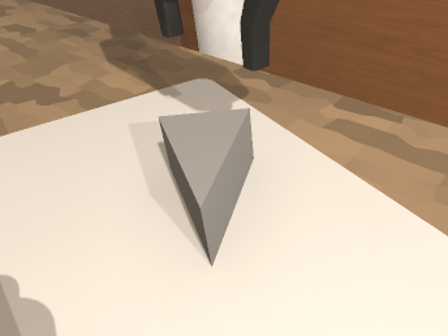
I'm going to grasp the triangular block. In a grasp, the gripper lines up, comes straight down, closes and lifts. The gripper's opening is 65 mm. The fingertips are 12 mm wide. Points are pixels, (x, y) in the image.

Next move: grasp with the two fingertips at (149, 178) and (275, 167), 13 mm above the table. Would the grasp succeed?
Yes
